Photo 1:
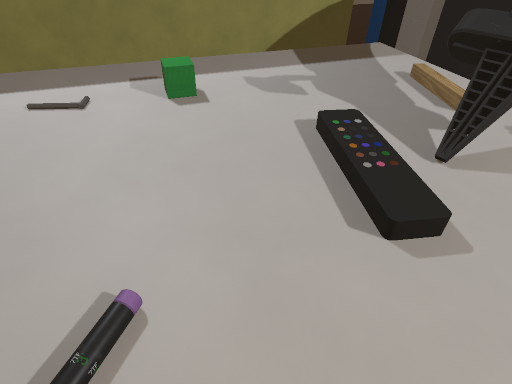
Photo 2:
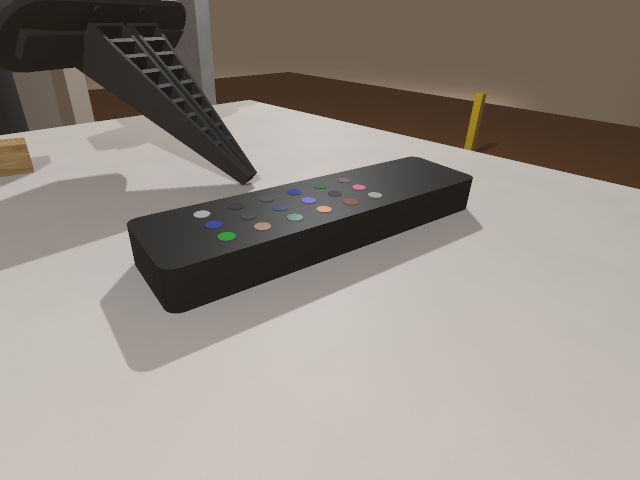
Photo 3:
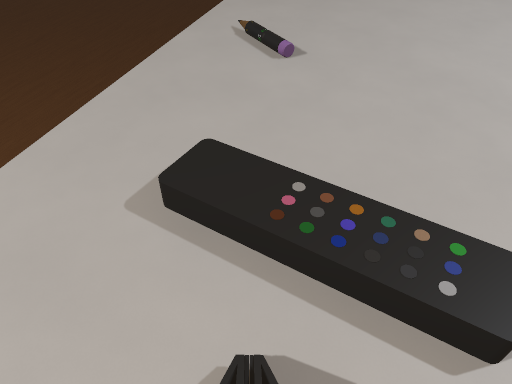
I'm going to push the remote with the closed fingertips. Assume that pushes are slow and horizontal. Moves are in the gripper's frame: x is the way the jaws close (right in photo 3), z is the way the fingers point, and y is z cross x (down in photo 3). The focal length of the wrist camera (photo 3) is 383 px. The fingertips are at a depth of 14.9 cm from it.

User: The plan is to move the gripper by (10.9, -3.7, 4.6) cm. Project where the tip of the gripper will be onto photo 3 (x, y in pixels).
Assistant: (466, 246)

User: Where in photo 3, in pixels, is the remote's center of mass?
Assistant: (322, 228)

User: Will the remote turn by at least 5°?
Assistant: Yes

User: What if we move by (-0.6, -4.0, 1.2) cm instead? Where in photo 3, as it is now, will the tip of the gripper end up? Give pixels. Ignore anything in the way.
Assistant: (235, 254)
